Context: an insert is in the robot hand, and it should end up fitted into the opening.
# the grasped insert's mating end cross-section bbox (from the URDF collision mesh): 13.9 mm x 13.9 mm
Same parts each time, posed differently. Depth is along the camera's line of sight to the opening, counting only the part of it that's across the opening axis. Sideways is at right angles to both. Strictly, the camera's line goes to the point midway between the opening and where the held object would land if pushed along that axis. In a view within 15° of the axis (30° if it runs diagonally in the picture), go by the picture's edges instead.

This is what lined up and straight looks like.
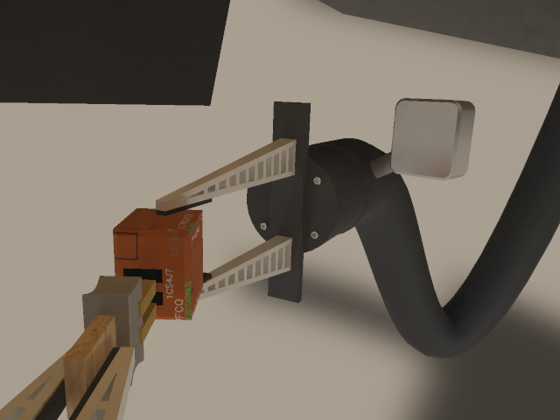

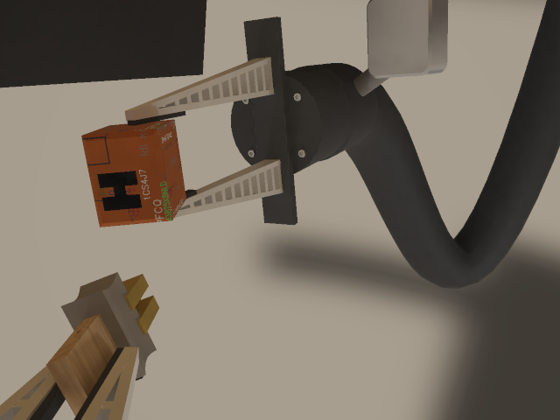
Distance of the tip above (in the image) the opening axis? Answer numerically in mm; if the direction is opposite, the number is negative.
-33.5

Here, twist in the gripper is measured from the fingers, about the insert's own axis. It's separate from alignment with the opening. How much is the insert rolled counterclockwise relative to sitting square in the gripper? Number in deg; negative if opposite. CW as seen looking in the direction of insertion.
23
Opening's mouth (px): [119, 191]
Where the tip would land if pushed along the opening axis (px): [147, 273]

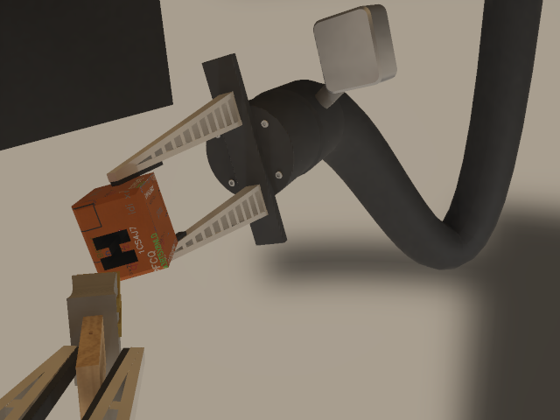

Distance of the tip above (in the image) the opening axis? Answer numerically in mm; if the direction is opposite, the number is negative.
-4.4

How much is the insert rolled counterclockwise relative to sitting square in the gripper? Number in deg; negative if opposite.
-1
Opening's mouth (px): [115, 250]
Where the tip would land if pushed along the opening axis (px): [119, 260]

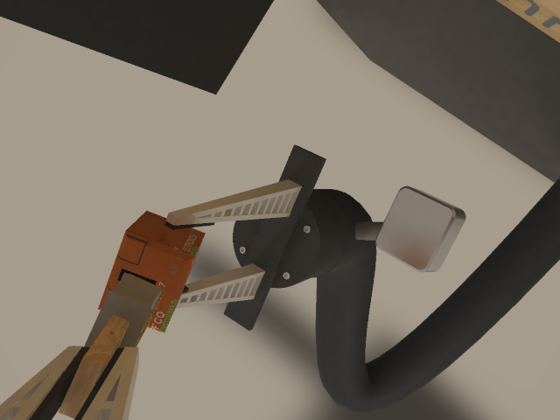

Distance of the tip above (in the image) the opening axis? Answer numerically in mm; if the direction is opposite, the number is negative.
5.6

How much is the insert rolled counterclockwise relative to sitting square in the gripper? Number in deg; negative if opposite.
-25
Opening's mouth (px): [133, 290]
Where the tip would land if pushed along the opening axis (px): [152, 277]

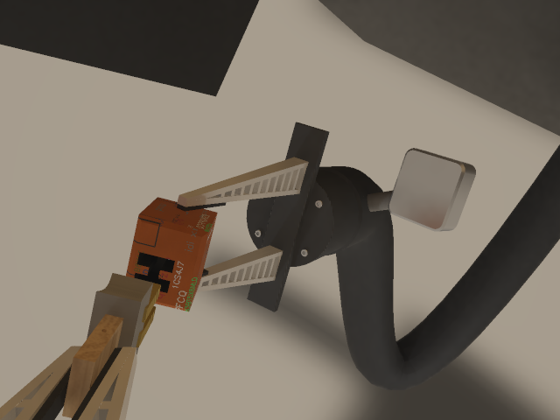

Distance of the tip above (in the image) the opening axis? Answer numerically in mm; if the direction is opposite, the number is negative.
0.0

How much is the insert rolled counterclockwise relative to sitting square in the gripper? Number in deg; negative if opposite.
-13
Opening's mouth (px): [153, 272]
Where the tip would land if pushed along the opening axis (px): [154, 272]

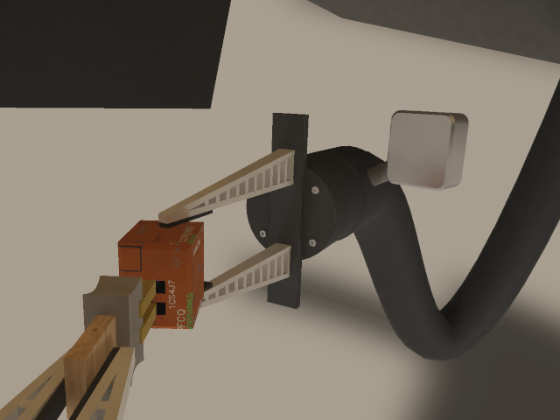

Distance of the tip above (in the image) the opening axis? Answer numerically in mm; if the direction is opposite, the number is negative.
7.0

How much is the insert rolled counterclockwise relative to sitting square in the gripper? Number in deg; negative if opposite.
-1
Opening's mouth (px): [146, 297]
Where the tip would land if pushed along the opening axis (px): [147, 280]

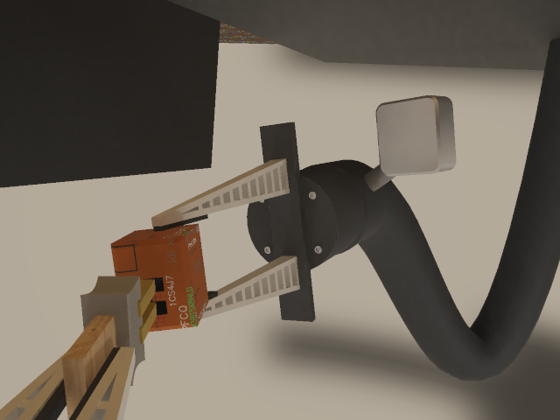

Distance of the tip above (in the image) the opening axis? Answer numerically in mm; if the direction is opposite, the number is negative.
3.4

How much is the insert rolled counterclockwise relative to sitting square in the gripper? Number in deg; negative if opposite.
2
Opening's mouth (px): [146, 297]
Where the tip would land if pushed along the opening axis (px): [144, 289]

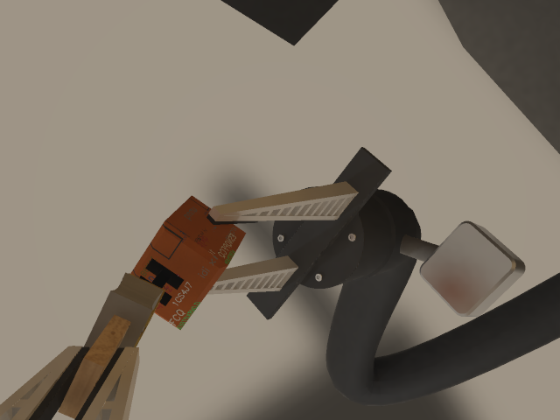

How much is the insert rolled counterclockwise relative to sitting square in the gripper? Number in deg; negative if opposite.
-26
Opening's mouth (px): [158, 282]
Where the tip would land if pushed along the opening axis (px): [152, 282]
